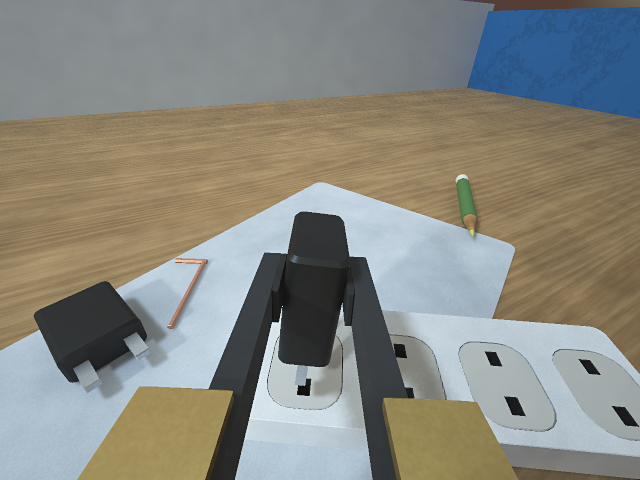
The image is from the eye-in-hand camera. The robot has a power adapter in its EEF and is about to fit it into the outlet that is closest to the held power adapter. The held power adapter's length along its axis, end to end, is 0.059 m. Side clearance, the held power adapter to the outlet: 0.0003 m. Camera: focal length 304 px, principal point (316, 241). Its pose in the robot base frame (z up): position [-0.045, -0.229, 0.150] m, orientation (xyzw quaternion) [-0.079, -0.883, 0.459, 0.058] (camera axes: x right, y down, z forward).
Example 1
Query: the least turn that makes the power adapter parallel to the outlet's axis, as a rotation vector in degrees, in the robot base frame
[-5, 7, 0]
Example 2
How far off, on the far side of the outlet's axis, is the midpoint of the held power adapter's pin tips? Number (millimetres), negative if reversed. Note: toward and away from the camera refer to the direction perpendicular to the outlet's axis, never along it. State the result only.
-3.4
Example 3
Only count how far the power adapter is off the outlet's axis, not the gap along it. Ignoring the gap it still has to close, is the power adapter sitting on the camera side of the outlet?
Yes
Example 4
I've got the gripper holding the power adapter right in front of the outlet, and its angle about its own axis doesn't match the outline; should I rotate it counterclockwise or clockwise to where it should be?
Rotate it 3° clockwise.
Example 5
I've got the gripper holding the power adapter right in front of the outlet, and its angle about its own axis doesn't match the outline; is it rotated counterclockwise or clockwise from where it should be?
It's rotated 3° counterclockwise from where it should be.
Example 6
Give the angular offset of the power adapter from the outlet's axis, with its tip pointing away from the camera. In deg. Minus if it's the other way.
-7
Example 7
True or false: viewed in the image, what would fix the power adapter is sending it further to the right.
True
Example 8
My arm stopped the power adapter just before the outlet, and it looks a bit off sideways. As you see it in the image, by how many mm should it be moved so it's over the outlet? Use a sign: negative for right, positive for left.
-2.2 mm
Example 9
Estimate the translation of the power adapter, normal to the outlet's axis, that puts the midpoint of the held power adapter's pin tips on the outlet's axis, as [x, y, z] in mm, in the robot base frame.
[-2.8, -3.0, 0.0]
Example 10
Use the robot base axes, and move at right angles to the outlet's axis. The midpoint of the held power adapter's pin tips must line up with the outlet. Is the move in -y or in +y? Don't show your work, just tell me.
-y
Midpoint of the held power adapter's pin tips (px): (301, 356)
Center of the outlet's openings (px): (306, 363)
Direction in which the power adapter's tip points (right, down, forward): [-0.12, 0.87, 0.47]
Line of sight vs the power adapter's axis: 41°
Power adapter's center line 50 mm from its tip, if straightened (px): (302, 265)
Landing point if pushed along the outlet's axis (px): (301, 370)
